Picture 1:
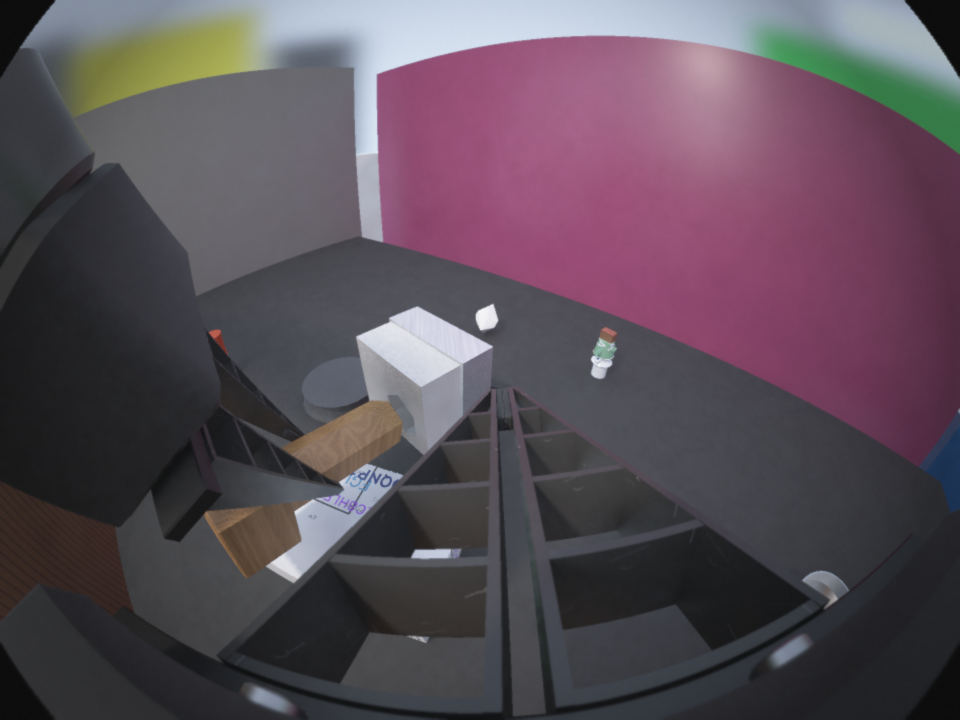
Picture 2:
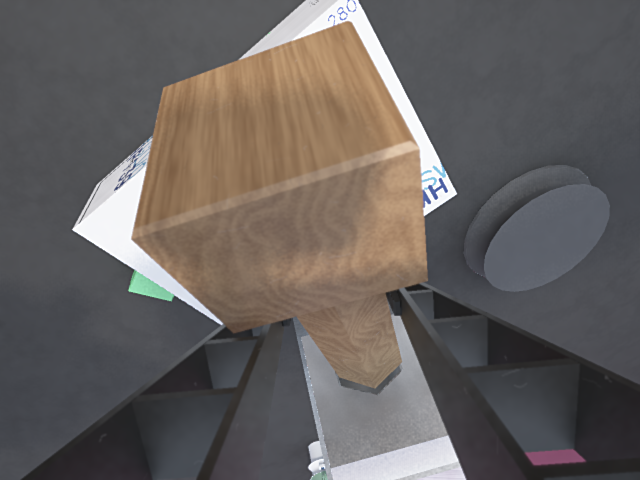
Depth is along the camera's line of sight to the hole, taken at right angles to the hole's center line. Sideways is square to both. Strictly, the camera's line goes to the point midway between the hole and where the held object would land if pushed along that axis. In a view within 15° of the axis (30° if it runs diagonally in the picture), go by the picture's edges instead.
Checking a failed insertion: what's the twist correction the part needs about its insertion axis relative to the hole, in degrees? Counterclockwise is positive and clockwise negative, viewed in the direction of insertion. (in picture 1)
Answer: 6°

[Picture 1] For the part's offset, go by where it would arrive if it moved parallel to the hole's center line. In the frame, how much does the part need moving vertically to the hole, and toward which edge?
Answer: 2 mm, toward the bottom edge

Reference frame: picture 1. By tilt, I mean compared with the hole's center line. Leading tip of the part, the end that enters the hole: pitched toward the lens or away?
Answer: Away

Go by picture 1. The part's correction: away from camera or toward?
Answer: Away from the camera.

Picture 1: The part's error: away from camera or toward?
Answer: Toward the camera.
